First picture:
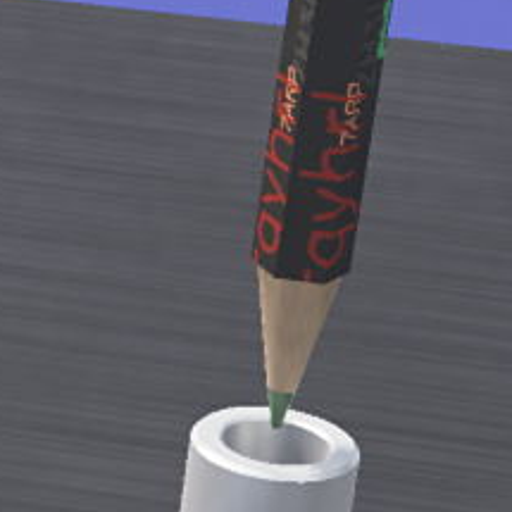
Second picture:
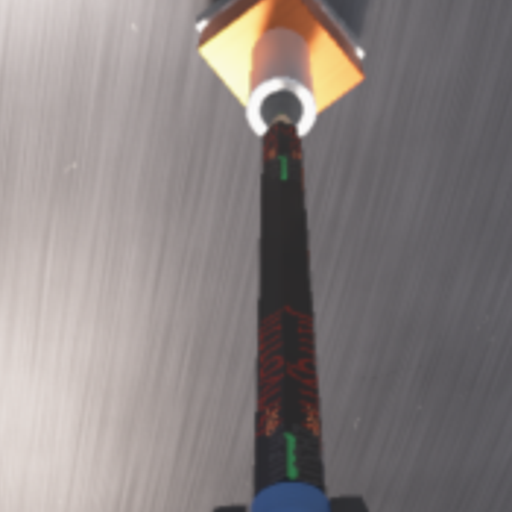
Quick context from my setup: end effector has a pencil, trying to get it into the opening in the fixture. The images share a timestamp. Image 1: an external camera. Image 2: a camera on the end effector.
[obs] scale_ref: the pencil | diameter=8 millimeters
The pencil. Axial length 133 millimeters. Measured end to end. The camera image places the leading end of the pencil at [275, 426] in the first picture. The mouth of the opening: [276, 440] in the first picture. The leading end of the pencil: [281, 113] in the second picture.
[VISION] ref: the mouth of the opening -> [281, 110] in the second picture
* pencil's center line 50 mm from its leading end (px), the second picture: [284, 221]
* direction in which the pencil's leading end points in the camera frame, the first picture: [-0.16, 0.93, 0.34]
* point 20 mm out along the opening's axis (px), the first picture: [310, 210]
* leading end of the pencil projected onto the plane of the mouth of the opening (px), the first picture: [274, 439]
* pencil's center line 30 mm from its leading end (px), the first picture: [329, 77]
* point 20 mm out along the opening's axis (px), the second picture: [282, 148]
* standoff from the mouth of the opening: 1.1 mm
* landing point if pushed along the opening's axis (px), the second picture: [281, 111]
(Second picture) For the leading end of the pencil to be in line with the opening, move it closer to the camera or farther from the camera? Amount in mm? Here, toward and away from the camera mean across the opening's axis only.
closer, 0.2 mm
